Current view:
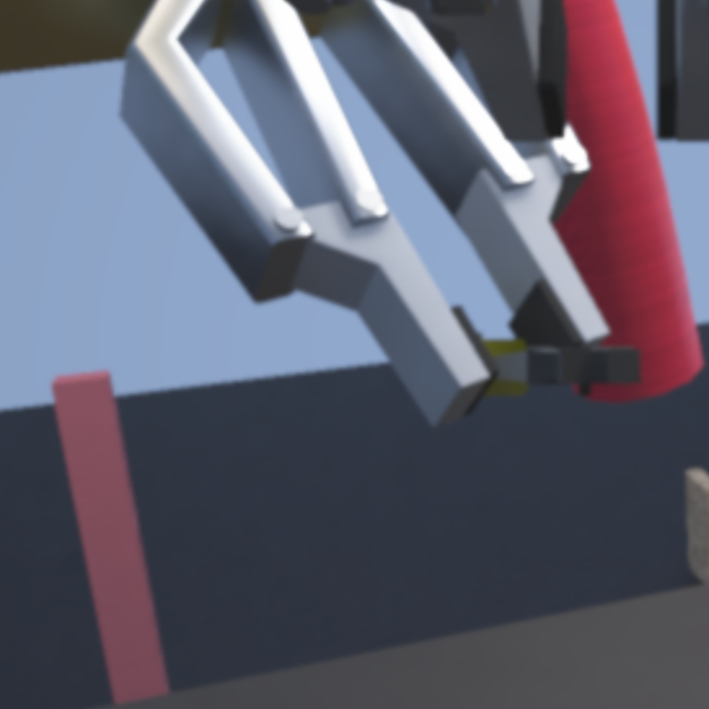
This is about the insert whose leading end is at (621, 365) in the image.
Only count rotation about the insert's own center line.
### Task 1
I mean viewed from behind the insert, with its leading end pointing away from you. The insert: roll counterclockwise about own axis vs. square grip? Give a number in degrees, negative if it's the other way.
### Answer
17
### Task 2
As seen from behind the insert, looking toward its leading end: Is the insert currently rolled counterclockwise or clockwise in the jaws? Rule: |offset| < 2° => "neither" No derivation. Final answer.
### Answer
counterclockwise
